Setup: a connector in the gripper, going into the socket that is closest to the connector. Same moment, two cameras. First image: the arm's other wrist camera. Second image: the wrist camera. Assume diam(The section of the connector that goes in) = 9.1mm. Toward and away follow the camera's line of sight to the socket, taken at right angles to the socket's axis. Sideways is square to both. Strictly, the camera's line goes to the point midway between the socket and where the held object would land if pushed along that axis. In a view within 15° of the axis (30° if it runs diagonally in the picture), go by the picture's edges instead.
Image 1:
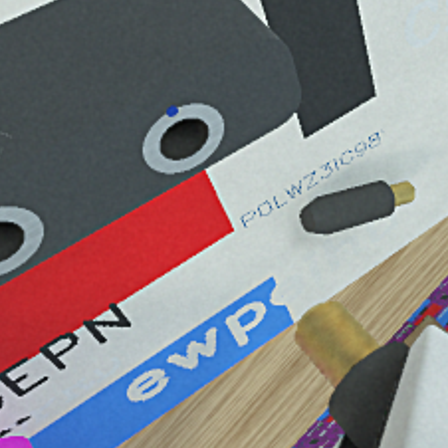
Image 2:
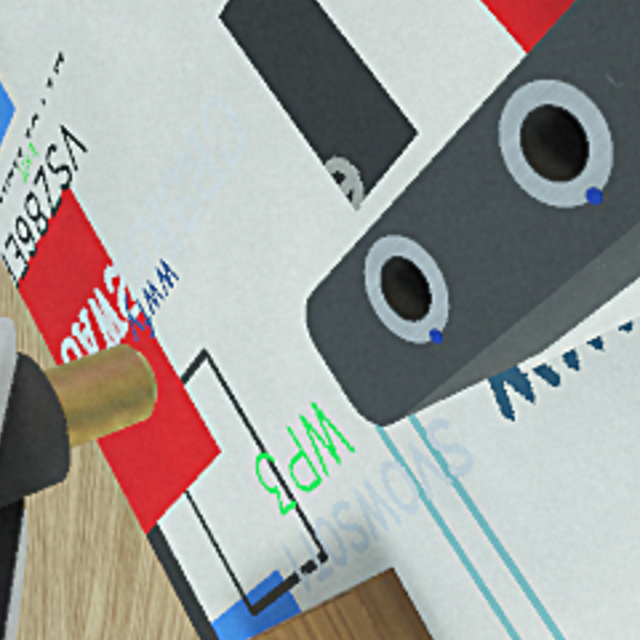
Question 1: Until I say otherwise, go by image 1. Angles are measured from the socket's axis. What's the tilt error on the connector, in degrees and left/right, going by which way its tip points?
2° left
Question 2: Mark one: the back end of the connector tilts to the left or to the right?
right
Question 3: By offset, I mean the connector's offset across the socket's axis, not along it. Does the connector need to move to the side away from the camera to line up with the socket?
No
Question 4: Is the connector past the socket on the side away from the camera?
Yes
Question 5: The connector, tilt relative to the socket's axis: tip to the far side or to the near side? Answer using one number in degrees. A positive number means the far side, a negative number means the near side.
-1
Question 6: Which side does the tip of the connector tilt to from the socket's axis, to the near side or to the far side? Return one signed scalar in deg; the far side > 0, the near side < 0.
-1
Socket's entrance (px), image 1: (184, 139)
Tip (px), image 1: (314, 317)
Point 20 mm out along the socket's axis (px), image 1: (242, 207)
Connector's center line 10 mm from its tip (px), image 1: (353, 361)
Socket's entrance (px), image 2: (405, 288)
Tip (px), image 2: (141, 377)
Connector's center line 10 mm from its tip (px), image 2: (67, 405)
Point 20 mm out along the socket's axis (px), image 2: (297, 331)
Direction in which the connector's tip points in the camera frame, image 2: [0.85, -0.20, 0.49]
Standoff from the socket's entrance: 4.50 cm
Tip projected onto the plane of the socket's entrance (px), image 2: (409, 274)
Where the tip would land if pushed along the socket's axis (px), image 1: (175, 148)
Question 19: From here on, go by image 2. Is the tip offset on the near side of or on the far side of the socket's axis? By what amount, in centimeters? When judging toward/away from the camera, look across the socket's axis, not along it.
0.18 cm to the near side
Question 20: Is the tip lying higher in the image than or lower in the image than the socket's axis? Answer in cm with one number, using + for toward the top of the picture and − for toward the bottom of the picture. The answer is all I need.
0.16
